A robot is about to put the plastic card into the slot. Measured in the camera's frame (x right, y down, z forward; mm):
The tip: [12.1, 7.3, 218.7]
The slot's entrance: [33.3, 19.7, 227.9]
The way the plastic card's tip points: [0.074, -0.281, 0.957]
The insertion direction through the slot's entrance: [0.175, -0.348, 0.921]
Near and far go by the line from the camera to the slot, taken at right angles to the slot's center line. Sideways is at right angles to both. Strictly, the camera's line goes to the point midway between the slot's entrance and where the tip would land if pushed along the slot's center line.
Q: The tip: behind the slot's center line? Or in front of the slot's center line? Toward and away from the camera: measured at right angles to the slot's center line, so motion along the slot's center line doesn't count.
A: in front
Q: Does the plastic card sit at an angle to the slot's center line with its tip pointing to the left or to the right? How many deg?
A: left, 5 degrees
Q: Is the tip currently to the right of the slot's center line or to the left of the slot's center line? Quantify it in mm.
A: left, 22 mm
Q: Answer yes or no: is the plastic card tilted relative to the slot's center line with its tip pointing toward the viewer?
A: no
